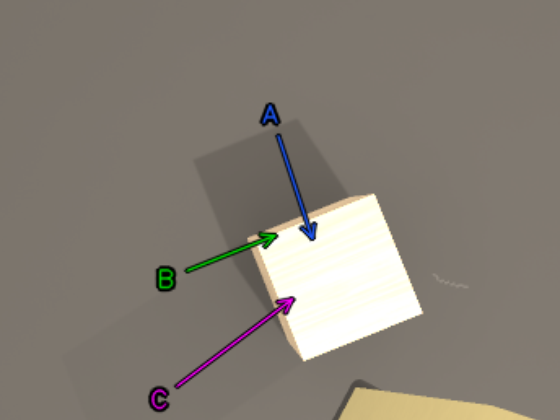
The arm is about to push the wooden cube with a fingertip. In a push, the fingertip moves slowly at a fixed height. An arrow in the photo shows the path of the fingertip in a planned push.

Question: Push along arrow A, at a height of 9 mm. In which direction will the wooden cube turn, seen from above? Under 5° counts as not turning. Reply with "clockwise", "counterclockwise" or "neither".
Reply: neither
